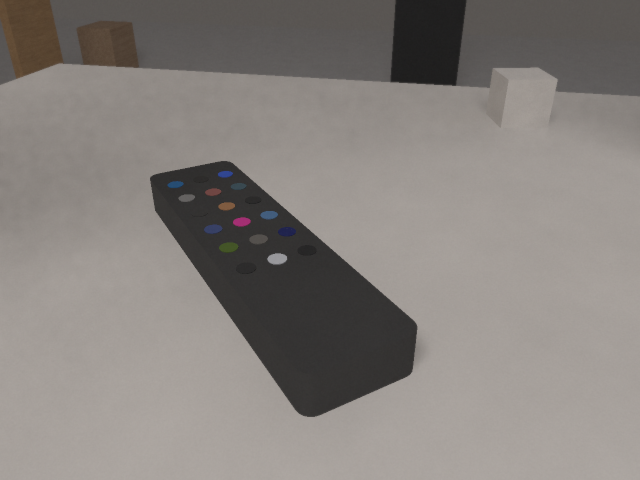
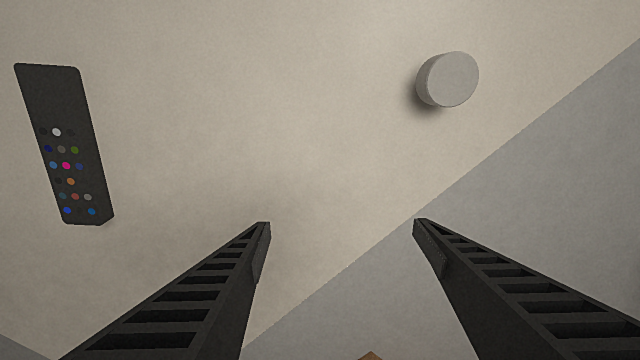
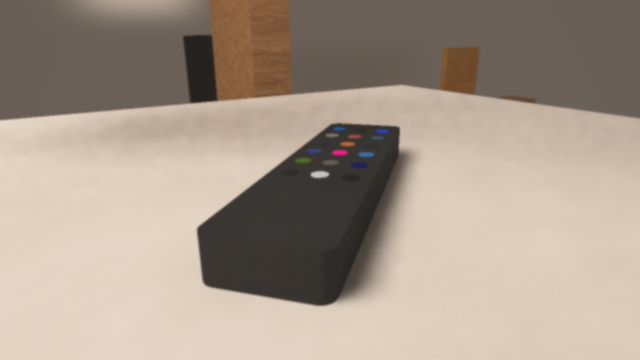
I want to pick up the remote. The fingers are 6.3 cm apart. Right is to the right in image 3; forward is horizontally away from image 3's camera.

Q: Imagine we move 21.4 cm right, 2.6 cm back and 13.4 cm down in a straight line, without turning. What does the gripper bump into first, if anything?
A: Nothing
